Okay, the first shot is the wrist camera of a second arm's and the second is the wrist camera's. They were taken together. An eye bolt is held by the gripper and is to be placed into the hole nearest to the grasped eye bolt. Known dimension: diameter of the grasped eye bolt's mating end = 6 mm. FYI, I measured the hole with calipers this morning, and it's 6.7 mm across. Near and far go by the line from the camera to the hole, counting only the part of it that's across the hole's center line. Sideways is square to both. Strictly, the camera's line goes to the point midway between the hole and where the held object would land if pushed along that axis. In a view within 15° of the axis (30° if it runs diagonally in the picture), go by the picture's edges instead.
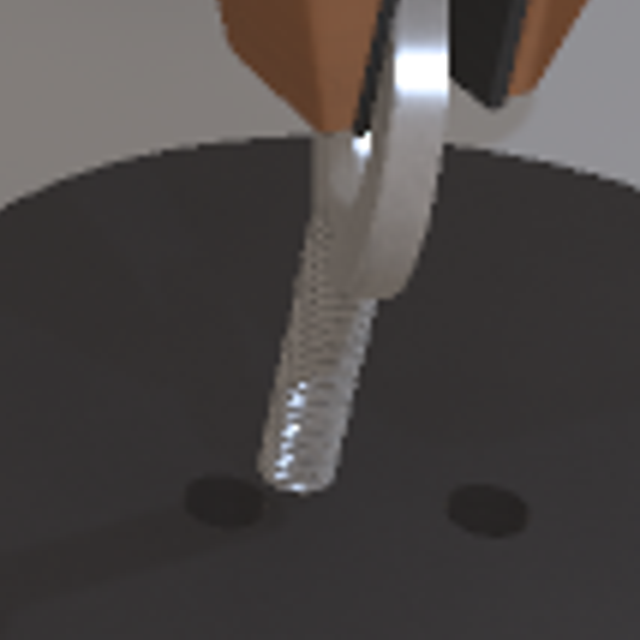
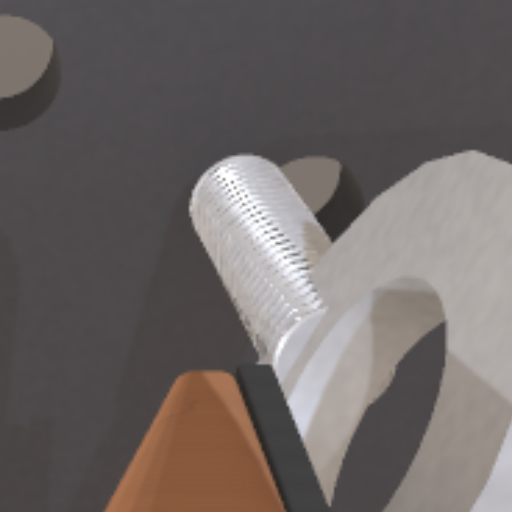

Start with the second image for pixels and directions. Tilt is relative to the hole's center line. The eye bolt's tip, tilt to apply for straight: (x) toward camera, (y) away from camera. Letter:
x

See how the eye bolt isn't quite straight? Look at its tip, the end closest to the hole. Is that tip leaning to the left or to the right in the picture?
Left

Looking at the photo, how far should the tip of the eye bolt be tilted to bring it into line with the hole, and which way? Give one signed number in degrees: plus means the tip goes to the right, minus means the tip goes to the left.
2°

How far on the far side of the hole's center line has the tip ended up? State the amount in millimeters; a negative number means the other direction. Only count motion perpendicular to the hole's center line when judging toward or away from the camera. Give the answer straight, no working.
-4.0
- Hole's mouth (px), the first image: (224, 501)
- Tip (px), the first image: (295, 469)
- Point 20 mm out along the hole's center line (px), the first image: (265, 284)
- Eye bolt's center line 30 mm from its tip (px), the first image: (373, 134)
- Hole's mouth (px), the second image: (307, 210)
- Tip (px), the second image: (239, 201)
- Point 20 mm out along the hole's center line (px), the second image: (392, 354)
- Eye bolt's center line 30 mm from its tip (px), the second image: (373, 427)
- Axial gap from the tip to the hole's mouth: 3.0 mm
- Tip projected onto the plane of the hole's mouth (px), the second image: (231, 183)
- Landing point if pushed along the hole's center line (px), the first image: (289, 500)

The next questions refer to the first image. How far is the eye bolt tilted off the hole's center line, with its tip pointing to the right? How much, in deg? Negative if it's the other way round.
-1

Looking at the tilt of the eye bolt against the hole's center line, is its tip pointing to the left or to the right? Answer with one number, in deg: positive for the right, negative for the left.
-1
